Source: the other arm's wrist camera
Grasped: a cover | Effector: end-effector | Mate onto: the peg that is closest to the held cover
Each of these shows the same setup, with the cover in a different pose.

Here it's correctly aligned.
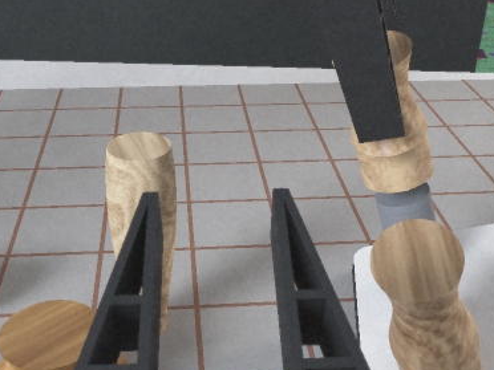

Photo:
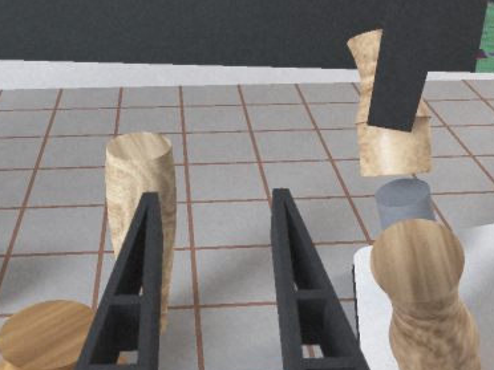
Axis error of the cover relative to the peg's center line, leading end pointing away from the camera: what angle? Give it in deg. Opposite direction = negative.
-28.0
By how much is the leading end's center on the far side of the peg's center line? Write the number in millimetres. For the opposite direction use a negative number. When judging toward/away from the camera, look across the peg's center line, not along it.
-3.3
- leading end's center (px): x=396, y=174
